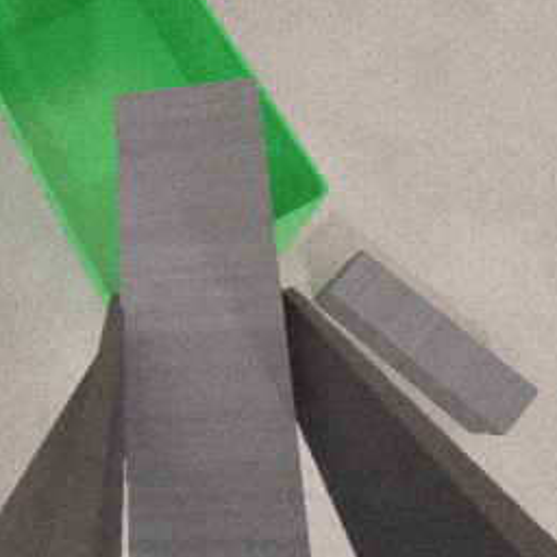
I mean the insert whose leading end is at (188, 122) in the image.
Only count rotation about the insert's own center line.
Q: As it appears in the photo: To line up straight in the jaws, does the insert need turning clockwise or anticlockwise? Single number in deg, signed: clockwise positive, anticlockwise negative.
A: 7

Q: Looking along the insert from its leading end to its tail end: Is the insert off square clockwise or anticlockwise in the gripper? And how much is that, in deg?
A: clockwise, 7°
